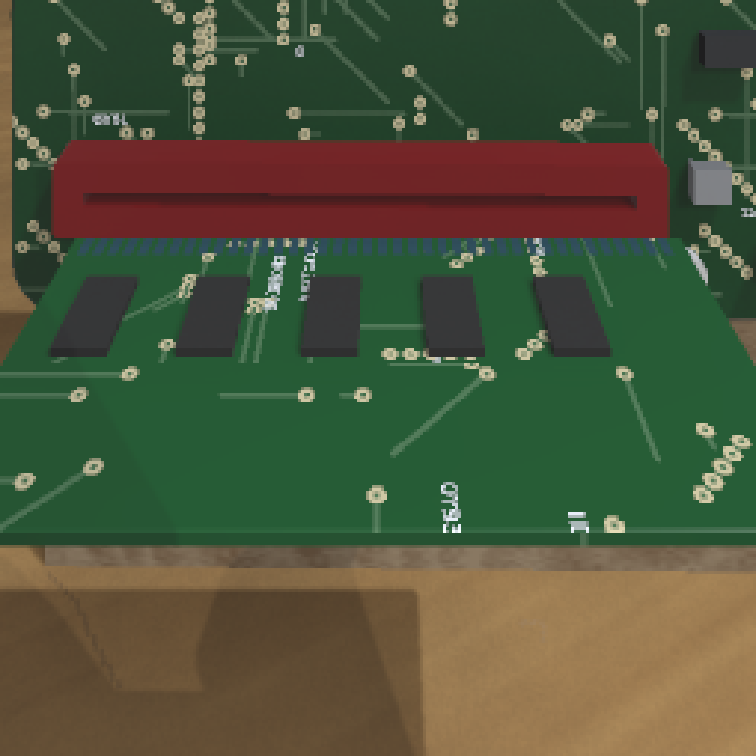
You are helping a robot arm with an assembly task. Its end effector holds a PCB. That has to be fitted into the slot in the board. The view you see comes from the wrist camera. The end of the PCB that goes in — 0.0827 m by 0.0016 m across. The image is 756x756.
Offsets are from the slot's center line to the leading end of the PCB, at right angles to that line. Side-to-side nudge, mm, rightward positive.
-3.0 mm
